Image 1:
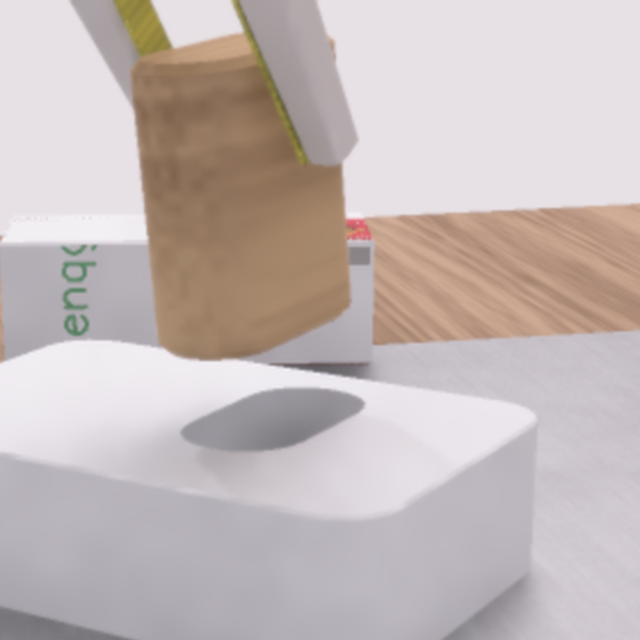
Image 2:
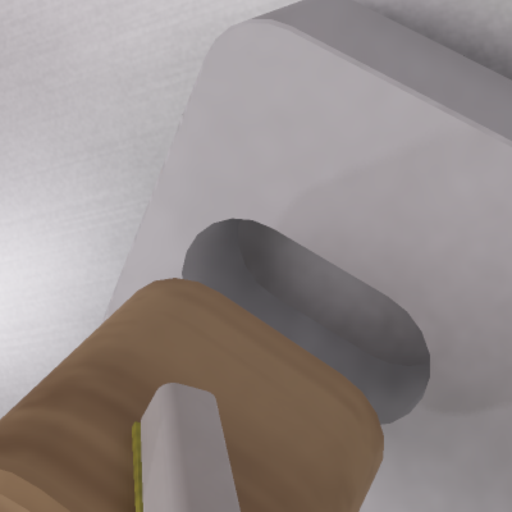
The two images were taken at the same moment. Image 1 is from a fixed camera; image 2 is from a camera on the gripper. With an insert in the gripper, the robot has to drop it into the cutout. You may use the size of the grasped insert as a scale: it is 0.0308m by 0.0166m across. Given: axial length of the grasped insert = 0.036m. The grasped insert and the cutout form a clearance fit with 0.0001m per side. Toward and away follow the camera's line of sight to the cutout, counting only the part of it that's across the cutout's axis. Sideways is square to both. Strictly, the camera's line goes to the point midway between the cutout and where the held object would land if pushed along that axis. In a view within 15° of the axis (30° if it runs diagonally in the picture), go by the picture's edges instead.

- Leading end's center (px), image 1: (257, 329)
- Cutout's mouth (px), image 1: (275, 417)
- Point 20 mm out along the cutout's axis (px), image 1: (275, 266)
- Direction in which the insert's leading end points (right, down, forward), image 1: [0.08, 0.93, 0.36]
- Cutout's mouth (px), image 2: (300, 321)
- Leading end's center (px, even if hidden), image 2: (250, 383)
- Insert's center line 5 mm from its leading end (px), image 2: (232, 409)
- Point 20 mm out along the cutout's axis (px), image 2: (224, 401)
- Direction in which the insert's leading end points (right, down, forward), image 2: [0.42, -0.31, 0.86]
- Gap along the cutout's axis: 11.5 mm
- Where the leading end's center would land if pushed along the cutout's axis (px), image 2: (291, 339)
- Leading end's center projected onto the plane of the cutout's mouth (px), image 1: (257, 414)
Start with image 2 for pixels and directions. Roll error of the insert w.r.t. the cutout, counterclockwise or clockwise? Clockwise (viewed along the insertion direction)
Clockwise
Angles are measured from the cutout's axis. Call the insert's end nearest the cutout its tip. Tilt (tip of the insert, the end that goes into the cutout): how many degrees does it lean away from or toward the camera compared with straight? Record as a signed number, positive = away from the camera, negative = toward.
-2°
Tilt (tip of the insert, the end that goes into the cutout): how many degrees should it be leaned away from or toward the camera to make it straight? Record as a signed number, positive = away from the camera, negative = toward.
2°
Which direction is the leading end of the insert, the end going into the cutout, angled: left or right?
left
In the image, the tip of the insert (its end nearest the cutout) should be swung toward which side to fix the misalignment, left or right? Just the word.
right
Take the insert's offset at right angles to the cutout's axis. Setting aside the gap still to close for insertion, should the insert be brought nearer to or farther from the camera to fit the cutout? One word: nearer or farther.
nearer
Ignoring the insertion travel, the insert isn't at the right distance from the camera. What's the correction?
Bring it closer to the camera.
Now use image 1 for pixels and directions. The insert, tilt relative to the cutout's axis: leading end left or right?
Right
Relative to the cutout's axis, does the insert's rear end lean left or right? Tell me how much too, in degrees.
4° left
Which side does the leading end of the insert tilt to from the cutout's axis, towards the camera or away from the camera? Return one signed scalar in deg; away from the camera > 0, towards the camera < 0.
1
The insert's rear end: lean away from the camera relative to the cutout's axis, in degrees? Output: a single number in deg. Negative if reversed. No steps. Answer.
-1
